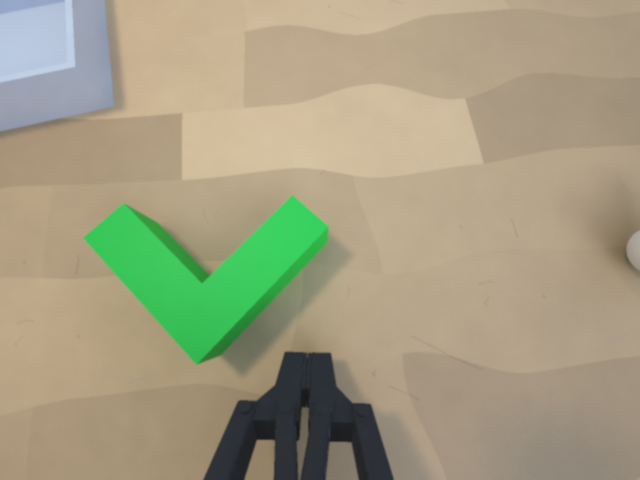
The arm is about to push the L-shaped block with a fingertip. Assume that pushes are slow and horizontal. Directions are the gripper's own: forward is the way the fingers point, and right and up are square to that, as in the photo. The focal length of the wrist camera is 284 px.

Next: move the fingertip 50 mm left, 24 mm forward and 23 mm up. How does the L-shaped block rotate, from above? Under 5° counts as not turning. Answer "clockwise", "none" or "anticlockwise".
clockwise

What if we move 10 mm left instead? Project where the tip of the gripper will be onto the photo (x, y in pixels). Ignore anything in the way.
(286, 361)
